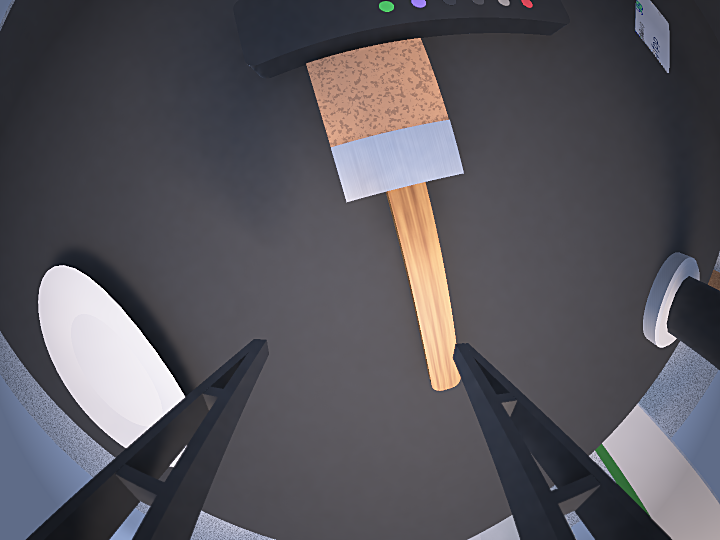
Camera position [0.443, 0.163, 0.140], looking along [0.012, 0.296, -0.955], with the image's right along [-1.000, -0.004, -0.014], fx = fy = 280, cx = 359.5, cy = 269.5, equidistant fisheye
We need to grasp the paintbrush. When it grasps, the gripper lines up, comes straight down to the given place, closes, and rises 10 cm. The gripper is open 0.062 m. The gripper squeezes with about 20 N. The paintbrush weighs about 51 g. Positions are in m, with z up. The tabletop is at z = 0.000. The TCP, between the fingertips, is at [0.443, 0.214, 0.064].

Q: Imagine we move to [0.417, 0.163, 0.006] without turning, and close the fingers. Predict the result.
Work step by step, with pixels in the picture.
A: Open fingertips: [351, 184] and [477, 190]
Their height above the table: 0.006 m
Way in: a finger hits the paintbrush at [351, 177].
Answer: A finger hits the paintbrush on the way in.
